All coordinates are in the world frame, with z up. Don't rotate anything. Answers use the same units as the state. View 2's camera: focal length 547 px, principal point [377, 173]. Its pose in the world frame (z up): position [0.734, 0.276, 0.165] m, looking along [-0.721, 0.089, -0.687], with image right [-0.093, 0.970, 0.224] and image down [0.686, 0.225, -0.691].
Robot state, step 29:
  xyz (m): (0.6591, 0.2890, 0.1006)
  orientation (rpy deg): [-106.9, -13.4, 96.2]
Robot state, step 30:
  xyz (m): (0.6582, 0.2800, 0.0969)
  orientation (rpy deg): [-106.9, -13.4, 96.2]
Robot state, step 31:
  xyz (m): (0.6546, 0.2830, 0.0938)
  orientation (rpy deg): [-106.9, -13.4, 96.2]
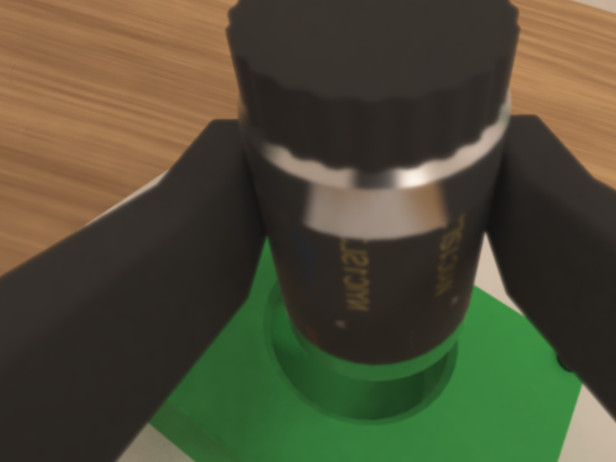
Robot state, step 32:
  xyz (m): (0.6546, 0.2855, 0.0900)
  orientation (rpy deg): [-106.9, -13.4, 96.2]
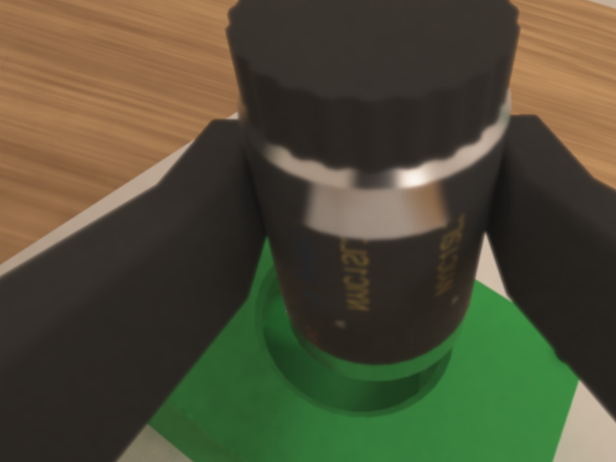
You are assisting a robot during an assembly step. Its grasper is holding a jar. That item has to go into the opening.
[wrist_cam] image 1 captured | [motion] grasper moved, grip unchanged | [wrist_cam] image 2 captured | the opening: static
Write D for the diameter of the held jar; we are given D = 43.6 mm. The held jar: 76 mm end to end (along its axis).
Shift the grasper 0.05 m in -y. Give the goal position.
(0.6546, 0.2355, 0.0900)
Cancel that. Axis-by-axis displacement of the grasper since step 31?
(0.0000, 0.0025, -0.0038)
